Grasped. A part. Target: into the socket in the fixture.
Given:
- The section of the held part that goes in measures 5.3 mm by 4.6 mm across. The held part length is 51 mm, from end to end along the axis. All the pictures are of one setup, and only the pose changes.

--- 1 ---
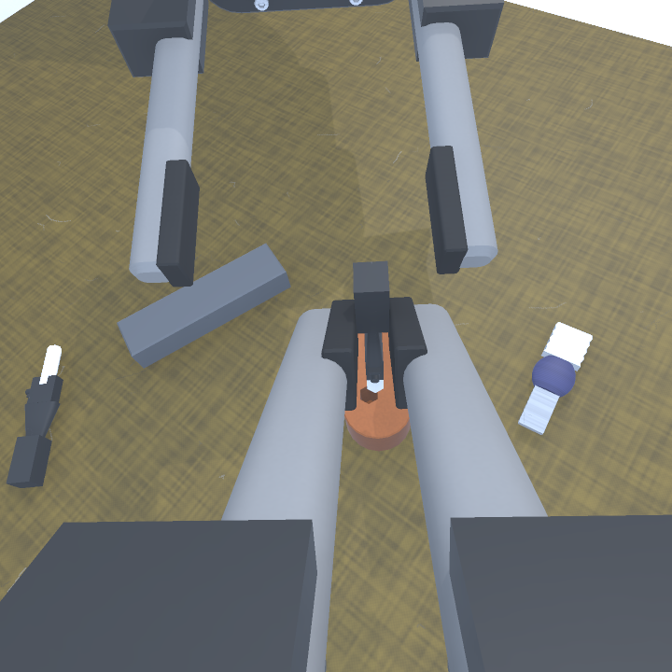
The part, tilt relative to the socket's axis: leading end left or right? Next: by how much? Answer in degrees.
Left, 1°
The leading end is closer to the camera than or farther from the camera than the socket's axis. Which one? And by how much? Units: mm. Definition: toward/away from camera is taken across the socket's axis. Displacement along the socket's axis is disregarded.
Closer, 2.2 mm
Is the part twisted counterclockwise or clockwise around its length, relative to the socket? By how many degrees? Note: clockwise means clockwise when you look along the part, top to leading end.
Counterclockwise, 1°
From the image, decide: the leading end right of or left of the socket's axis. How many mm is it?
Right, 2.2 mm
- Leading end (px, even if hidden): [375, 386]
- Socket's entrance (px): [368, 394]
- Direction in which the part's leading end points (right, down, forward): [0.08, 0.53, 0.85]
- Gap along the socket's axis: 10.9 mm

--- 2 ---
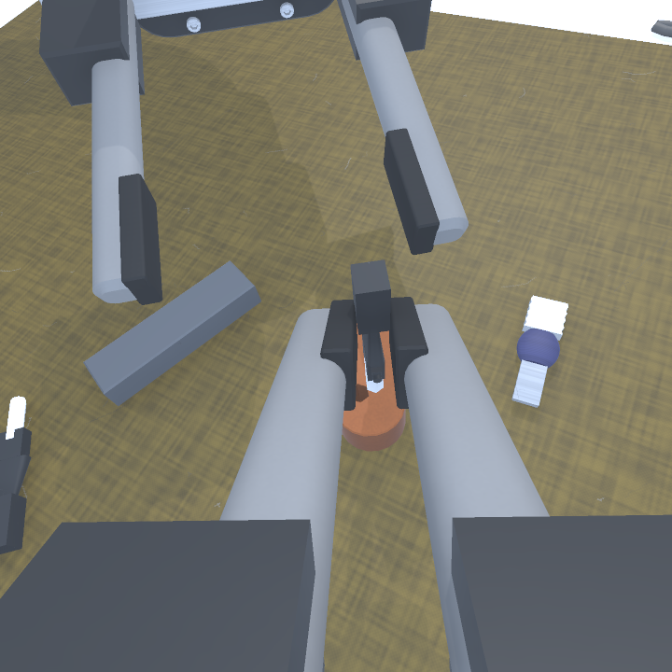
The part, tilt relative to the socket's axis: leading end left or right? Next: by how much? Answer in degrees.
Left, 2°
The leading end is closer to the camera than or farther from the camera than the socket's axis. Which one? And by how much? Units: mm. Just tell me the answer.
Closer, 1.4 mm
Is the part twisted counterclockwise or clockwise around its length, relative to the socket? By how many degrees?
Clockwise, 1°
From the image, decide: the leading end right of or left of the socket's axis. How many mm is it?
Right, 4.9 mm
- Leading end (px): [374, 386]
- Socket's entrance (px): [359, 392]
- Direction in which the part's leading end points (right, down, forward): [0.08, 0.53, 0.85]
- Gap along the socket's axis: 5.6 mm

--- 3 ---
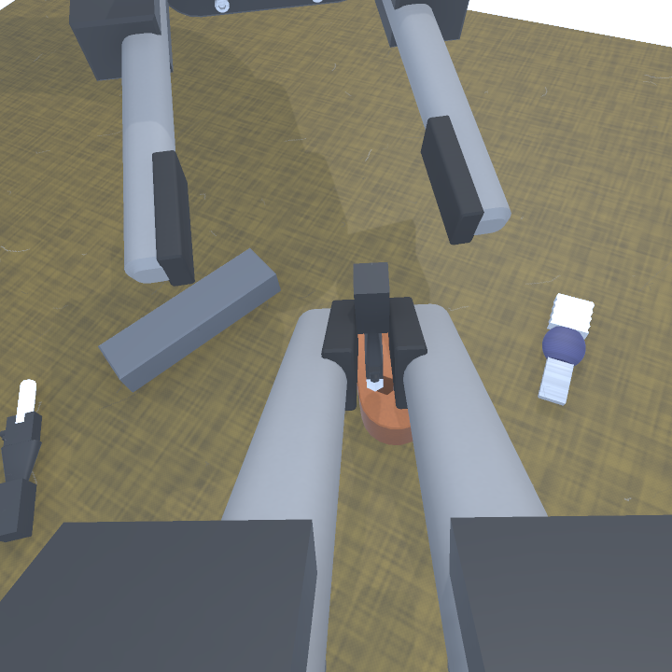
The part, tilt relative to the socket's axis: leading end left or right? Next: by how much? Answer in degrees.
0°
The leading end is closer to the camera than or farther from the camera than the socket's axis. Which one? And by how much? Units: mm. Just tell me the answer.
Closer, 1.2 mm
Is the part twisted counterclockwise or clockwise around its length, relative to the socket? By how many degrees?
Clockwise, 7°
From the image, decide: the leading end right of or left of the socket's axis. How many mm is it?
Left, 3.0 mm
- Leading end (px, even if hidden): [374, 385]
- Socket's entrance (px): [385, 385]
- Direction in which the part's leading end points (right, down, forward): [0.08, 0.51, 0.85]
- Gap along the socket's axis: 2.6 mm

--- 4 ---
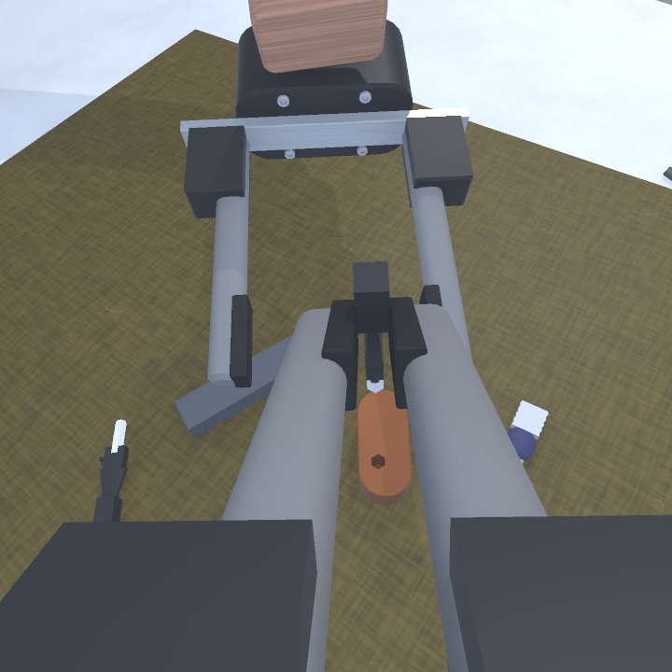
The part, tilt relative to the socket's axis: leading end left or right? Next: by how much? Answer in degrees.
0°
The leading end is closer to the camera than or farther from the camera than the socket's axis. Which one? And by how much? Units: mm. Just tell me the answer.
0.0 mm
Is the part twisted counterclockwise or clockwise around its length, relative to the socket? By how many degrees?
0°
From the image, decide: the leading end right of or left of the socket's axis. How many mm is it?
0.0 mm
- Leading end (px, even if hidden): [375, 386]
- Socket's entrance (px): [378, 461]
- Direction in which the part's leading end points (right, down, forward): [0.08, 0.53, 0.85]
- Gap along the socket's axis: 68.3 mm

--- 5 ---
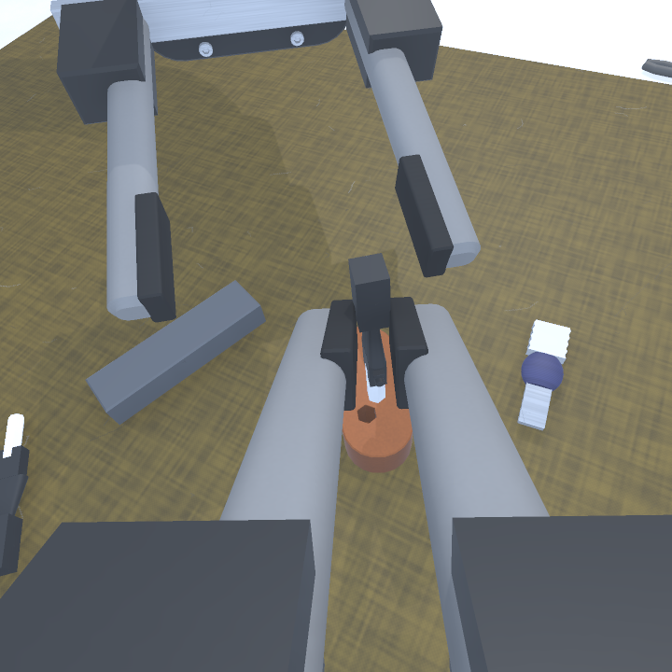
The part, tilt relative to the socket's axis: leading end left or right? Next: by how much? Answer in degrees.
0°
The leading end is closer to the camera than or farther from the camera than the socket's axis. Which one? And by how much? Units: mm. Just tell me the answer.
Farther, 0.7 mm
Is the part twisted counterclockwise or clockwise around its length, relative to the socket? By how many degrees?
Counterclockwise, 2°
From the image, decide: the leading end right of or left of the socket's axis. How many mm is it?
Right, 3.2 mm
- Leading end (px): [376, 397]
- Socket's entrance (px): [366, 413]
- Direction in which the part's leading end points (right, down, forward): [0.10, 0.62, 0.78]
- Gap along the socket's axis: 9.5 mm

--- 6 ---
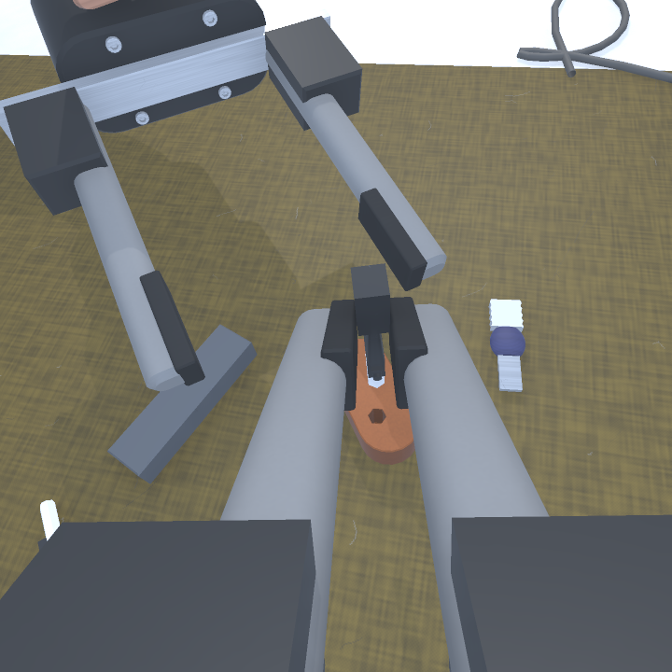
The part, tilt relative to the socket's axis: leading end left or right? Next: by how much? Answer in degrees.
0°
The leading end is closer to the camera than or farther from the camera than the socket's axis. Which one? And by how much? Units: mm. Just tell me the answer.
Closer, 1.3 mm
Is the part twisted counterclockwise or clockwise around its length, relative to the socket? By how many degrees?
Clockwise, 19°
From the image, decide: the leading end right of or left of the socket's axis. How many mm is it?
Right, 0.5 mm
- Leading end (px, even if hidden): [376, 381]
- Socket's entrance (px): [377, 416]
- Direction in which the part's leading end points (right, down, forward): [0.10, 0.48, 0.87]
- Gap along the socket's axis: 29.3 mm

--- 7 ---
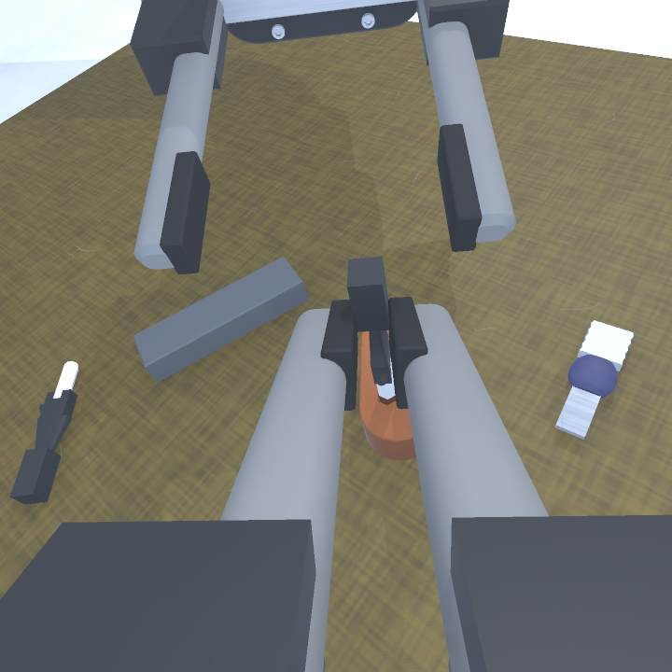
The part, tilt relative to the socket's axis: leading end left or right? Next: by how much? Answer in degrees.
0°
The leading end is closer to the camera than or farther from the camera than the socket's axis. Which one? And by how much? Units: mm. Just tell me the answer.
0.0 mm
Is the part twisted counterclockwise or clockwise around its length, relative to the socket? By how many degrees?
0°
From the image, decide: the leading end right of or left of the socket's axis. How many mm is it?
Right, 0.3 mm
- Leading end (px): [387, 393]
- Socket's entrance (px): [387, 395]
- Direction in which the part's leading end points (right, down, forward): [0.17, 0.59, 0.79]
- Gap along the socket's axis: 1.3 mm

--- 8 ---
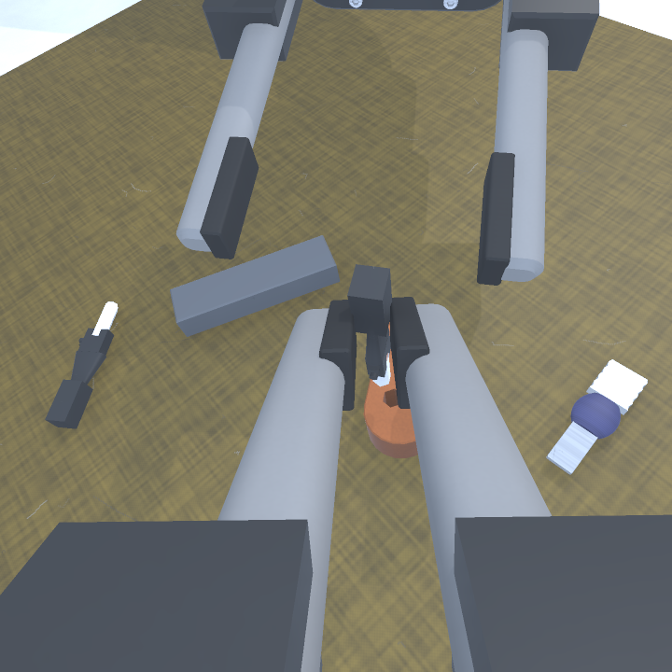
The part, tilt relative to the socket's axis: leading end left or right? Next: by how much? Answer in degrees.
0°
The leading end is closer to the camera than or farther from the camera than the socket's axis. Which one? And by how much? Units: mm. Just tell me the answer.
Farther, 2.1 mm
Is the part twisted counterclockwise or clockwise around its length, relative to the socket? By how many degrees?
Clockwise, 1°
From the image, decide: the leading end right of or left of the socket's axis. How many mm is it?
Left, 2.4 mm
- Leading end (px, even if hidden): [382, 380]
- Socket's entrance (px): [392, 397]
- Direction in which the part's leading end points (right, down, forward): [0.13, 0.47, 0.87]
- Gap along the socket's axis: 8.8 mm
